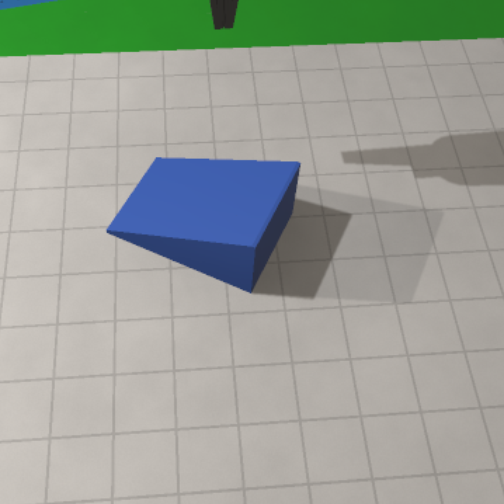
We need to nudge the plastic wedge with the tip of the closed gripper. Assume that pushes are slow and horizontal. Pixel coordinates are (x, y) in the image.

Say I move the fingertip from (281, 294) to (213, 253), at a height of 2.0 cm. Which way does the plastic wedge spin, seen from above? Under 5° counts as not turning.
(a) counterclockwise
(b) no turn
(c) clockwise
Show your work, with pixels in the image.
In the image, it goes mostly left.
The center of mass is at (221, 215).
The push's line passes below the center of mass.
Pushing left, below the center of mass, turns it clockwise.
Answer: c
